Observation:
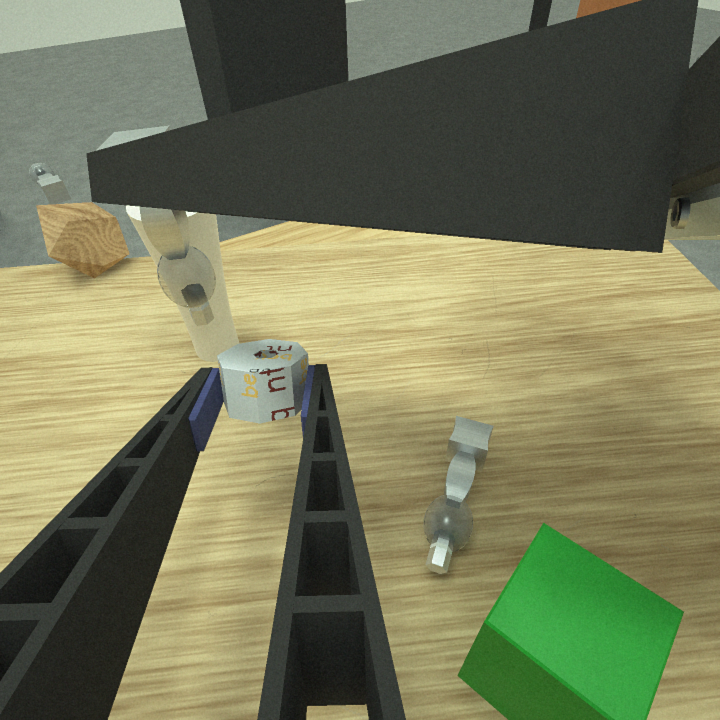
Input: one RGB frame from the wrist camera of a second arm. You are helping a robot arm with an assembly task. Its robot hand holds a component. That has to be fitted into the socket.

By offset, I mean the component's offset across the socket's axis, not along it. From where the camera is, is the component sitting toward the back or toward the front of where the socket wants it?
back

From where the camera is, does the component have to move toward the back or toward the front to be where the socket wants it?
front

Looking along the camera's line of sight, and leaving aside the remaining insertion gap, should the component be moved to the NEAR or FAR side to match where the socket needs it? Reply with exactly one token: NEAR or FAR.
NEAR

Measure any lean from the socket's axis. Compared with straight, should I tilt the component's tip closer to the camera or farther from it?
Closer to the camera.

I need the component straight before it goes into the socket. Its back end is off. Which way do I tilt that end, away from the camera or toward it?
Away from the camera.

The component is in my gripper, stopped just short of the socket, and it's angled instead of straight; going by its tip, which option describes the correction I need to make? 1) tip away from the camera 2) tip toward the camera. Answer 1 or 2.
2

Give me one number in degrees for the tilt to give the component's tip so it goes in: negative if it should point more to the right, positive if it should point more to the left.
+9°

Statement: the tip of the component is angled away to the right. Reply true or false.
true

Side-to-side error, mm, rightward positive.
-18 mm

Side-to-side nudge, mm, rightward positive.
18 mm
